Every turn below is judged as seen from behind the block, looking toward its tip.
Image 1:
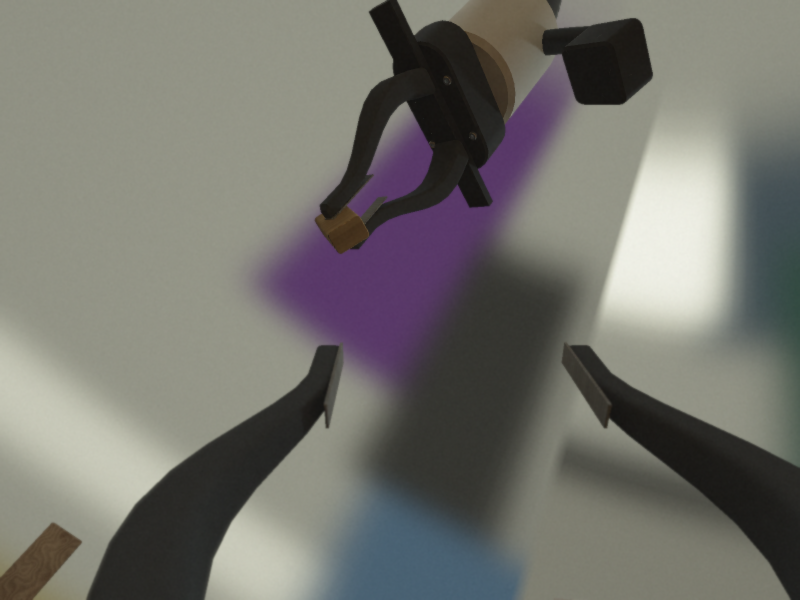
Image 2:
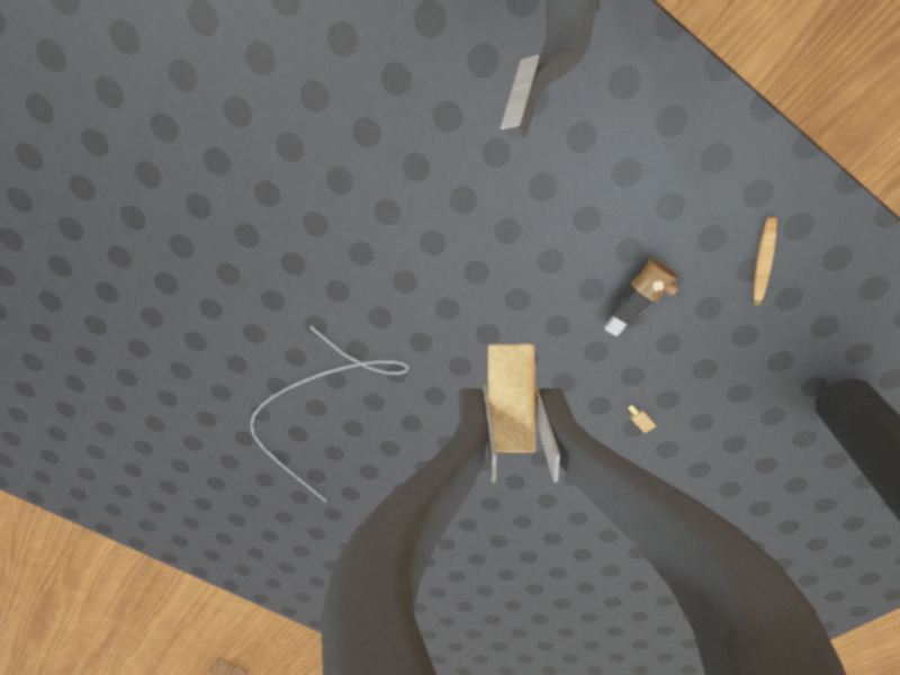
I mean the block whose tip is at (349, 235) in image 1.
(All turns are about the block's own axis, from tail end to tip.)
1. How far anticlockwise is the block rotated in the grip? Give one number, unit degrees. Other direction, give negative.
5
